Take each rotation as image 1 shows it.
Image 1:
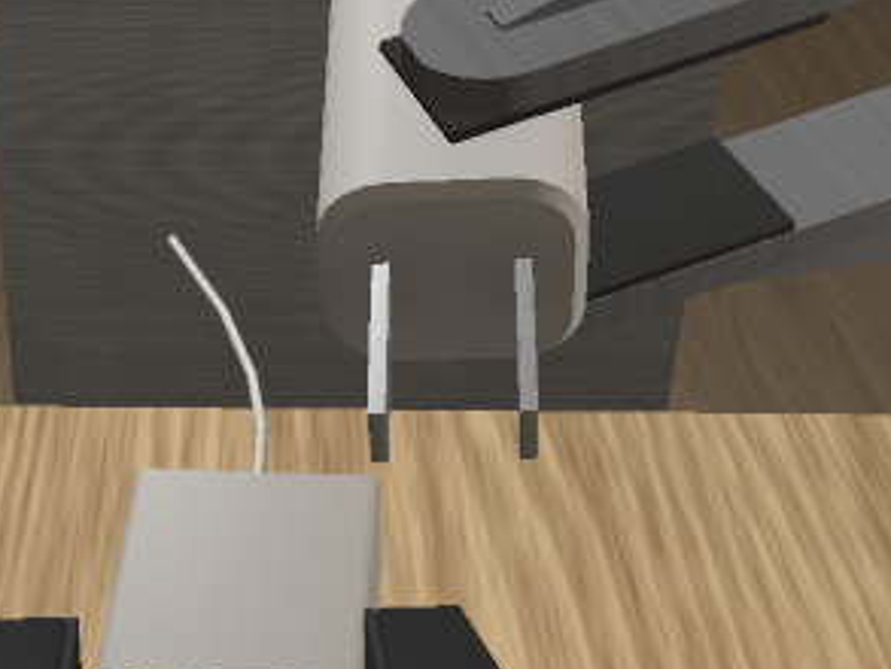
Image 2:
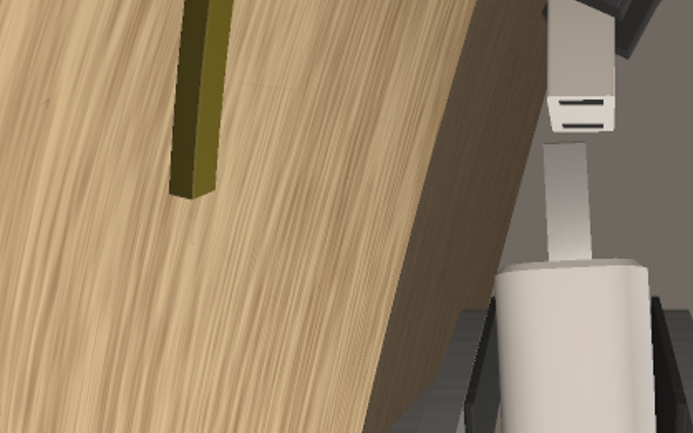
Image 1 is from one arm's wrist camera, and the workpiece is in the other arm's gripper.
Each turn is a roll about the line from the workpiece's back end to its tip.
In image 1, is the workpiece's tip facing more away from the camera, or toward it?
Toward
